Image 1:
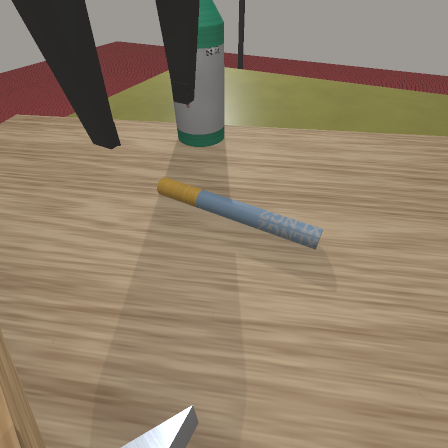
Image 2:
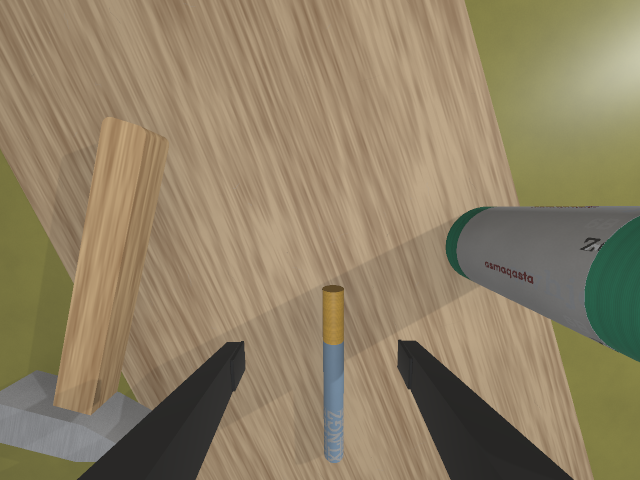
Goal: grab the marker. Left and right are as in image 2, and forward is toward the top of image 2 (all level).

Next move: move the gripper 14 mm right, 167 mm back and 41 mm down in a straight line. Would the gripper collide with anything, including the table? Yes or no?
No
